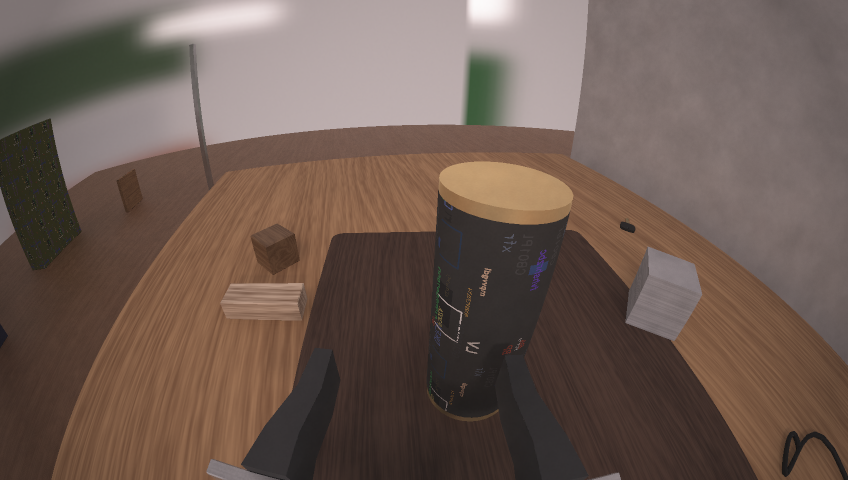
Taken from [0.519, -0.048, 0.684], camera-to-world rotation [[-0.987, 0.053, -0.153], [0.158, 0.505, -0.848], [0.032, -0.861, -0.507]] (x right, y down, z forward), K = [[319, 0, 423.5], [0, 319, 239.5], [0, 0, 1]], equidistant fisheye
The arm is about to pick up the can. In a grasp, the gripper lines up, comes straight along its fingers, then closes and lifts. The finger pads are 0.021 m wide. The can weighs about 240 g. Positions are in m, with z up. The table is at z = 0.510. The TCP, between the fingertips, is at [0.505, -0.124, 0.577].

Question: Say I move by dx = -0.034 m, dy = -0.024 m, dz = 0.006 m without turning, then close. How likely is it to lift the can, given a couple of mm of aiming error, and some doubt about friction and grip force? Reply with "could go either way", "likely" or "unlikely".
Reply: likely

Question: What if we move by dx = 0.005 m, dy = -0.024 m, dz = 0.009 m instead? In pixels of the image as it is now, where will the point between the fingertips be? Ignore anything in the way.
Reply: [398, 316]

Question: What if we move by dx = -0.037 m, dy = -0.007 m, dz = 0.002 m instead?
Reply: [500, 343]

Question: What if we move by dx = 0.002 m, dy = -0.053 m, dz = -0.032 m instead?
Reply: [401, 331]

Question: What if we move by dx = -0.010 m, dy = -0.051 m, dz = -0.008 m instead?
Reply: [422, 301]
